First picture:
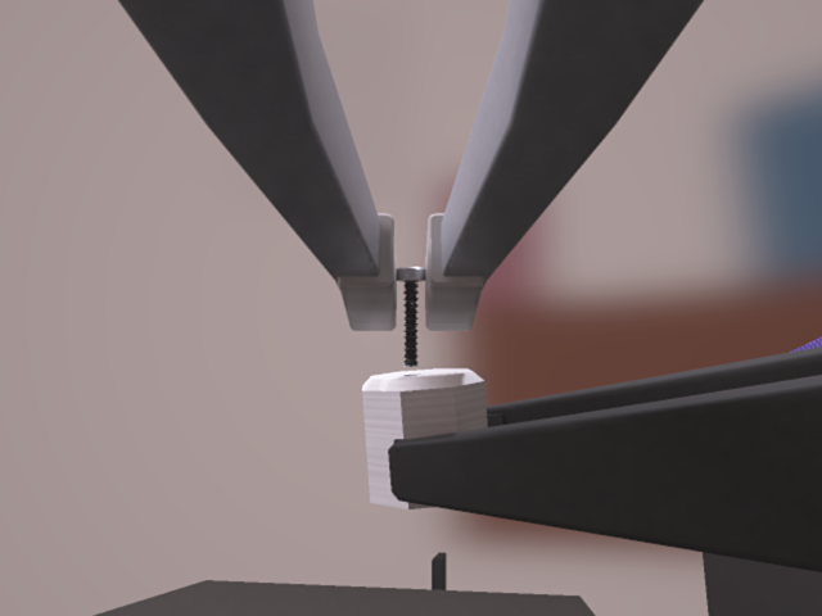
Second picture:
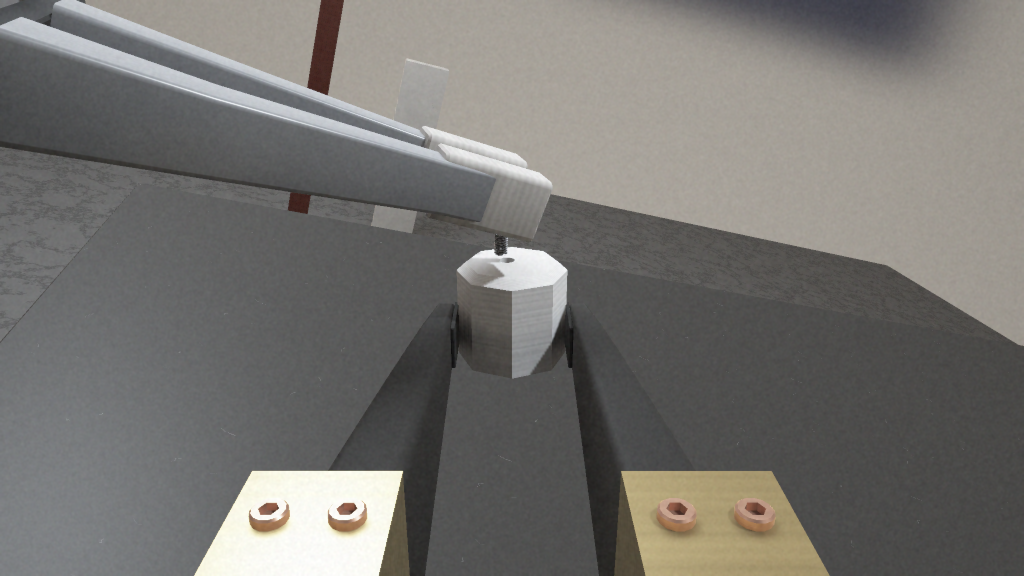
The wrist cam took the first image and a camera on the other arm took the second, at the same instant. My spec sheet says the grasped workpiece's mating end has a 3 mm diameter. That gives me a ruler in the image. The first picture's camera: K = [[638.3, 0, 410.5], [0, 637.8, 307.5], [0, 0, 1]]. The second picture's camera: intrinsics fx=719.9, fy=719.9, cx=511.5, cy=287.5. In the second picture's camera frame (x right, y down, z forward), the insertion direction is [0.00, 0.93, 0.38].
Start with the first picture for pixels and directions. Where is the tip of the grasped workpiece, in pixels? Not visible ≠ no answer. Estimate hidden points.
[411, 366]
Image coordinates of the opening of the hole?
[412, 374]
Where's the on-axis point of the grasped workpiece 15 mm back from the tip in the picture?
[411, 286]
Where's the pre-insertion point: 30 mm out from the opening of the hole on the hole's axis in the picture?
[400, 215]
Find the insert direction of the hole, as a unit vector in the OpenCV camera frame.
[0.07, 1.00, -0.02]
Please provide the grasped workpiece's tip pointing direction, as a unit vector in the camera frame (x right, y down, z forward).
[0.00, 1.00, -0.03]
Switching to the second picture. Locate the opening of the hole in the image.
[506, 260]
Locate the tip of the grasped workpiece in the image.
[500, 253]
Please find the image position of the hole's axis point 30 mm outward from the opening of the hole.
[506, 120]
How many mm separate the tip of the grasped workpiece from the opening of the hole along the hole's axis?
1.6 mm
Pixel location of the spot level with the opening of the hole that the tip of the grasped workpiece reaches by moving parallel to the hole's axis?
[500, 260]
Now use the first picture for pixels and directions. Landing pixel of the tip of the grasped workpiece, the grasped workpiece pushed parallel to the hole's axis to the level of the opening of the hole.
[411, 375]
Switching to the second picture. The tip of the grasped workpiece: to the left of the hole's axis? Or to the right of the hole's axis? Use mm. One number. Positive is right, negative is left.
-1.3
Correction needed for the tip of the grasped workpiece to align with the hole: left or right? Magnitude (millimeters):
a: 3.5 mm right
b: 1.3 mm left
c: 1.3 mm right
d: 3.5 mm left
c
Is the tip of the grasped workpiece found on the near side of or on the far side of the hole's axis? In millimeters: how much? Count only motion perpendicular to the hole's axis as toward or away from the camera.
Near side, 0.3 mm
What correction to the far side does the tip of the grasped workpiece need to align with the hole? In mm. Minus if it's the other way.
0.3
